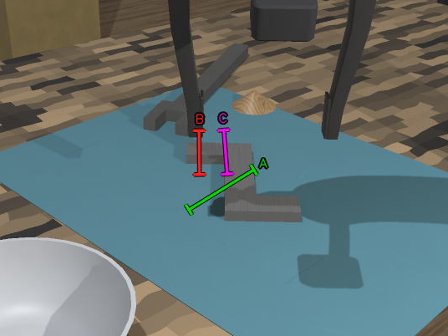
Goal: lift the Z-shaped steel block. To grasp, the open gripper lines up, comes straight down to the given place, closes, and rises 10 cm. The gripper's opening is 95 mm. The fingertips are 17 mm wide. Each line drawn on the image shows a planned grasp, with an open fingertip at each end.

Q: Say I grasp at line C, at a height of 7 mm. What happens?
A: A finger hits the Z-shaped steel block on the way in.
